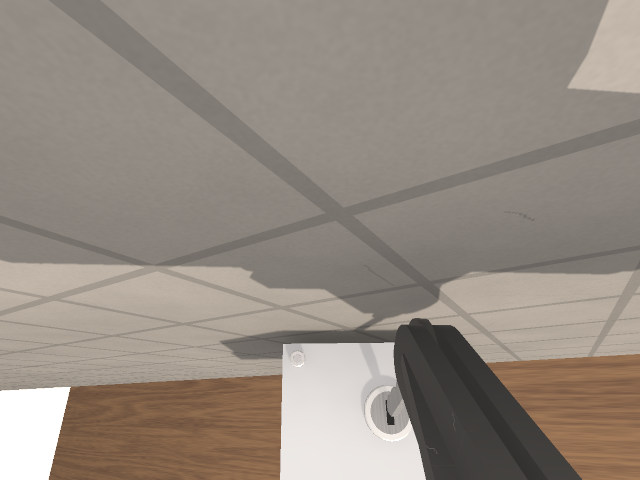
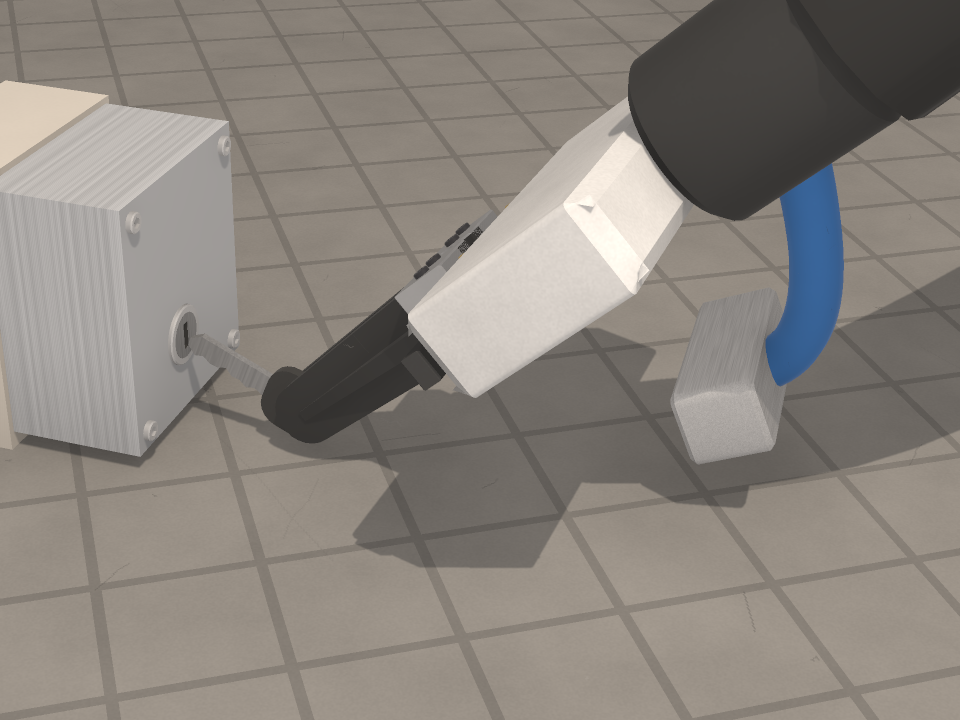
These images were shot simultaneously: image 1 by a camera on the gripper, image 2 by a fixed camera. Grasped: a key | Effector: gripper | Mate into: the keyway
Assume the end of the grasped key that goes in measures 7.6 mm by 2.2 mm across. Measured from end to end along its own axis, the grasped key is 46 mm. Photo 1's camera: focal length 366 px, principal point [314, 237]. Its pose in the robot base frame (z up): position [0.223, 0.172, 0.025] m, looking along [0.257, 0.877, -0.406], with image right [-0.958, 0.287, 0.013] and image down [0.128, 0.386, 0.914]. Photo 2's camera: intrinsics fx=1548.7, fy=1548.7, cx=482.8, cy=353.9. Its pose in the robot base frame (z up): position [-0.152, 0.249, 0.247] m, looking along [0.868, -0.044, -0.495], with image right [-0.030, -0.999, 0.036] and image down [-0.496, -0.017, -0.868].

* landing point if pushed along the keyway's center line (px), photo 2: [186, 338]
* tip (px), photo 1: [390, 408]
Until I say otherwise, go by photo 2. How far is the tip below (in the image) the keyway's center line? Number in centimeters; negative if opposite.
0.11
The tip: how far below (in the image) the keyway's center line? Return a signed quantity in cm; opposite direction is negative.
0.11
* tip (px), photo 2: [191, 339]
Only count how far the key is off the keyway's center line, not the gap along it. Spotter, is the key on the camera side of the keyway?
No
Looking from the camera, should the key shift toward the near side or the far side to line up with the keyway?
Near side
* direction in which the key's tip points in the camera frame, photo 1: [-0.09, 0.71, 0.70]
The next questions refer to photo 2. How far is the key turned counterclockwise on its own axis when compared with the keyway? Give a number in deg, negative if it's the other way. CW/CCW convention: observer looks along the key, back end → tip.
0
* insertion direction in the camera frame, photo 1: [-0.02, 0.41, 0.91]
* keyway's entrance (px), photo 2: [186, 335]
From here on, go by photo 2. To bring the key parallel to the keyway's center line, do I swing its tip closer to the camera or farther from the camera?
farther
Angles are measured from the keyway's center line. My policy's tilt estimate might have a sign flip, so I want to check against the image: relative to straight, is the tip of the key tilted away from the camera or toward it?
The tip is tilted toward the camera.
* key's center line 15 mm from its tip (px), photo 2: [235, 366]
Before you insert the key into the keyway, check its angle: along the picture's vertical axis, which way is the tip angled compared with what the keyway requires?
Up
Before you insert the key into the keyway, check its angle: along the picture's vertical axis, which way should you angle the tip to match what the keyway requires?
Down
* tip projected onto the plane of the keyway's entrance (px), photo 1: [389, 408]
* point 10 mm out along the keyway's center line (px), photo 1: [396, 413]
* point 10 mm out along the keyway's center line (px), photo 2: [218, 340]
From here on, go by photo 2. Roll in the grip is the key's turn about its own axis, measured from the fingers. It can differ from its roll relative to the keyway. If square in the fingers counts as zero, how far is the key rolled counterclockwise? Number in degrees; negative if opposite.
0
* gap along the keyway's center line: 0.15 cm
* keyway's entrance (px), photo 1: [389, 412]
